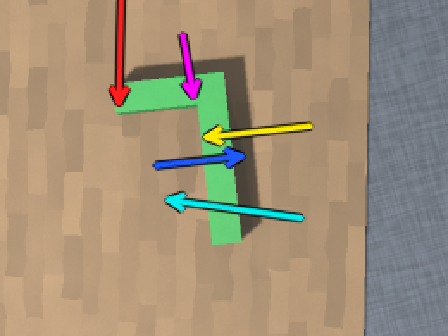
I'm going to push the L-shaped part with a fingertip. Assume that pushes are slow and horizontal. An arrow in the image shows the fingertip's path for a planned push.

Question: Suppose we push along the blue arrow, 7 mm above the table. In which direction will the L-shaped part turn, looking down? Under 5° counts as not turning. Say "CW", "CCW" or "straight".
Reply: CCW
